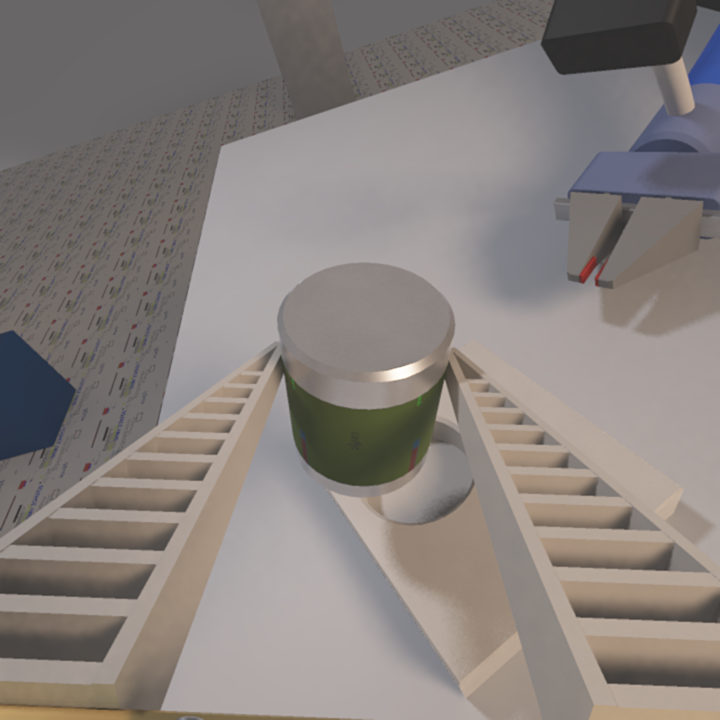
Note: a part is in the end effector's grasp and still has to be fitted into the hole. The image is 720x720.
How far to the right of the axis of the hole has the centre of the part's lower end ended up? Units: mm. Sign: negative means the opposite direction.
-17.4

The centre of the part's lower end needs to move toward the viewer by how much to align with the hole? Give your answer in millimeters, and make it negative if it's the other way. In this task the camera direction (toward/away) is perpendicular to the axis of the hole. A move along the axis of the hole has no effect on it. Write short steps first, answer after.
Lower end at (361, 438), hole at (413, 464)
Gap along the axis ≈ 47.1 mm
Pushed straight in, it lands at (386, 492)
Its miss has a component of 15.7 px toward the viewer
Scale that way ≈ 1.8 px/mm
Offset = 15.7 / 1.8 = 8.7 mm
So: -8.7

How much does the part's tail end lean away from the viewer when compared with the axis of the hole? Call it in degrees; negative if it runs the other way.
-5

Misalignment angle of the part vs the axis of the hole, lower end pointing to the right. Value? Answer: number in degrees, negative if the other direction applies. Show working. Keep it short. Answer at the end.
Lower end at (361, 438)
50 mm back along its center line: (364, 354)
If it were straight, that would be at (324, 357)
The difference has a component of 38.4 px to the right
At about 2.93 px/mm, that's 38.4 / 2.93 = 13.1 mm
Its tail end leans asin(13.1 / 50) = 15° that way, so its lower end points to the left
So: -15
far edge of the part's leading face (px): (346, 392)
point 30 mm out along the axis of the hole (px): (401, 430)
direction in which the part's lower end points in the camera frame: [-0.02, 0.69, 0.72]
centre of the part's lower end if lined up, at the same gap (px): (394, 407)
